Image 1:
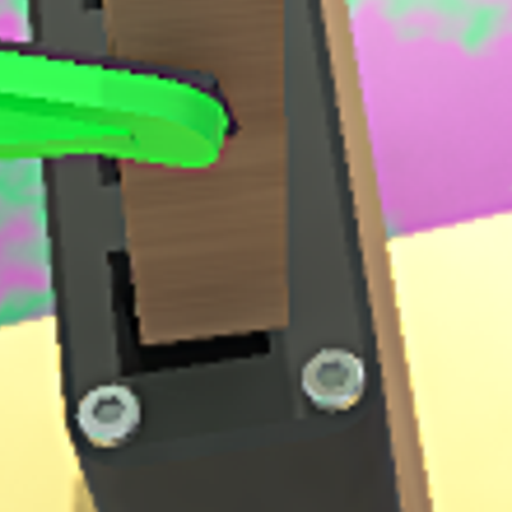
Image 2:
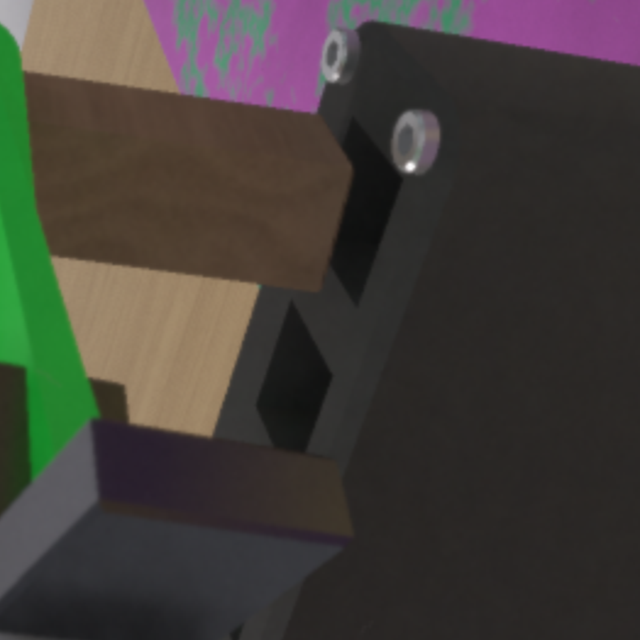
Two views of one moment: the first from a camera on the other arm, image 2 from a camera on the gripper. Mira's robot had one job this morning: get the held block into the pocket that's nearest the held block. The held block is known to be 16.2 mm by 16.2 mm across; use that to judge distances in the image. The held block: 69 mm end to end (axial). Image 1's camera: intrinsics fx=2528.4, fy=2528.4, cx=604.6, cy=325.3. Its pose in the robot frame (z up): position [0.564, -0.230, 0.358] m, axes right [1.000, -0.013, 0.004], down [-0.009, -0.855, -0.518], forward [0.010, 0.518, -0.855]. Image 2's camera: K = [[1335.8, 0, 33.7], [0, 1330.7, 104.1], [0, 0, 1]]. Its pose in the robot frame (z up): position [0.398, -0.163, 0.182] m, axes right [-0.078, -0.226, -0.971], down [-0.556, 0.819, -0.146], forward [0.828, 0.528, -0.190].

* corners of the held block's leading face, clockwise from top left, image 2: x=324, y=120, x=354, y=170, x=323, y=286, x=296, y=228
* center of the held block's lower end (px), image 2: x=324, y=201
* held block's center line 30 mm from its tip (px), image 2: x=77, y=166
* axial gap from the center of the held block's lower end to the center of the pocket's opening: 3 mm
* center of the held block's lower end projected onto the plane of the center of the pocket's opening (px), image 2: x=345, y=204
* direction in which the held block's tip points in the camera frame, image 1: [-0.09, 0.57, 0.82]
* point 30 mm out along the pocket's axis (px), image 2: x=111, y=175

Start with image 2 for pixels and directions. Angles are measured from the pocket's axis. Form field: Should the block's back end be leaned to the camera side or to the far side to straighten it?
The back end should be leaned 6.5° to the camera side.
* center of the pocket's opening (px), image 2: x=354, y=209
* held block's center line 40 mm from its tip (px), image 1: x=192, y=47
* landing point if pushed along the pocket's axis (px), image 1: x=209, y=293
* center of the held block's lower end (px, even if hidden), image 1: x=206, y=280

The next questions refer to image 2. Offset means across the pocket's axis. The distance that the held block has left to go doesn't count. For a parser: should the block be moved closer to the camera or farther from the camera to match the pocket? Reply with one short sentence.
It should be moved closer to the camera.

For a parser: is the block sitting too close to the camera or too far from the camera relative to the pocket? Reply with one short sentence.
It is too far from the camera.

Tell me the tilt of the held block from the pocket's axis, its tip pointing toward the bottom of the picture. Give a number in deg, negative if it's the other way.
0.0
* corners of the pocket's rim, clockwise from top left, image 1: x=106, y=252, x=254, y=229, x=271, y=353, x=119, y=377
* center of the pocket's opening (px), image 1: x=188, y=302
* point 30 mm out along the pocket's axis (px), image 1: x=148, y=150
